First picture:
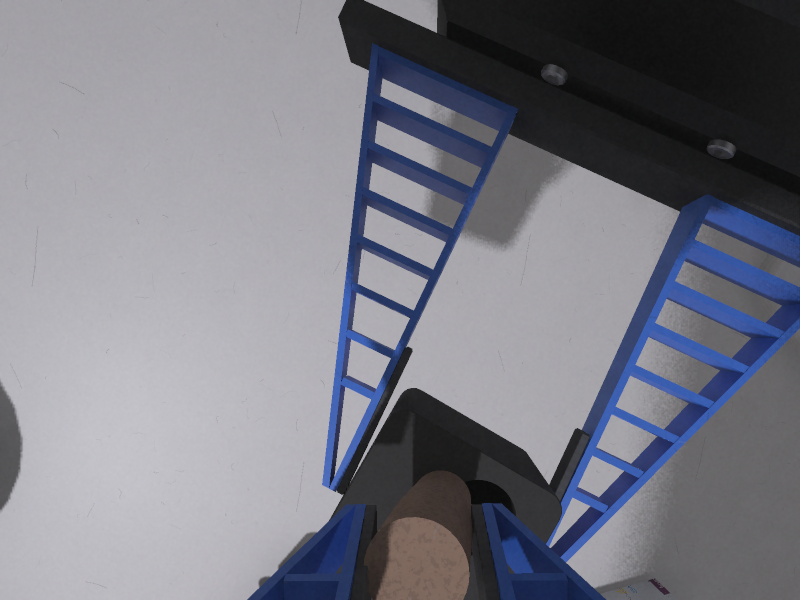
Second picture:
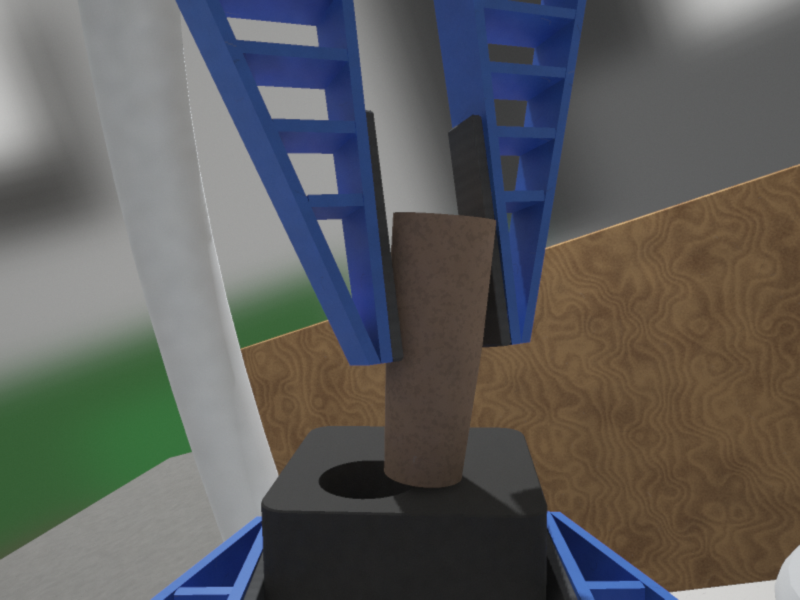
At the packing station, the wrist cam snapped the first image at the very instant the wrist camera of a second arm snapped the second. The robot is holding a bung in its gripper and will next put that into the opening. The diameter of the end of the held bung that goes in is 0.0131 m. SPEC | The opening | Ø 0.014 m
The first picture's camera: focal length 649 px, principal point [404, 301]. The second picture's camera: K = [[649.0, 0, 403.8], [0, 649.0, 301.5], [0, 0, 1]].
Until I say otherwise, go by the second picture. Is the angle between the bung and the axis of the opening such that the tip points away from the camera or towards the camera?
Towards

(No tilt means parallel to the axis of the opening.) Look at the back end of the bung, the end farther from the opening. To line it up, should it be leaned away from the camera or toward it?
Toward it

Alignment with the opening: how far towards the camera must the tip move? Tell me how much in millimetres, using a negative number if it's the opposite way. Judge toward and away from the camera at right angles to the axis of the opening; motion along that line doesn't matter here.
0

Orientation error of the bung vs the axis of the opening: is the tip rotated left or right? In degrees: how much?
5° left

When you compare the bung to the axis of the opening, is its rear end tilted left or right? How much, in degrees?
5° right

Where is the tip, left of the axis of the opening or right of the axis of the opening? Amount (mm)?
8 mm right

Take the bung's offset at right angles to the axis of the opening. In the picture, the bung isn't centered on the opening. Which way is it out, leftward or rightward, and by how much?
Rightward, 8 mm
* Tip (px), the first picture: [441, 500]
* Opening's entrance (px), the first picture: [478, 517]
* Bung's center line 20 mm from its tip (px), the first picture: [429, 534]
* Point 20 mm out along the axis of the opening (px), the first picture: [486, 556]
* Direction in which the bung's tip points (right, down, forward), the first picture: [0.15, 0.04, 0.99]
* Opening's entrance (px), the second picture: [368, 478]
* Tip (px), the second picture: [422, 473]
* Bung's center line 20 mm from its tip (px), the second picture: [434, 330]
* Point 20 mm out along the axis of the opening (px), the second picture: [365, 336]
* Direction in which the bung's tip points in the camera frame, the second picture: [-0.08, 0.99, 0.08]
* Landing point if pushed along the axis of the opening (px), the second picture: [423, 477]
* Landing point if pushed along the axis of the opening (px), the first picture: [441, 499]

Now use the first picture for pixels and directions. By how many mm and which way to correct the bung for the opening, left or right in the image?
6 mm right

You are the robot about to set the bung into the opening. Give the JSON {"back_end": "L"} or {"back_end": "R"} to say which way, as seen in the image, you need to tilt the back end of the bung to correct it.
{"back_end": "R"}

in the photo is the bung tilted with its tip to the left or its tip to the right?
right
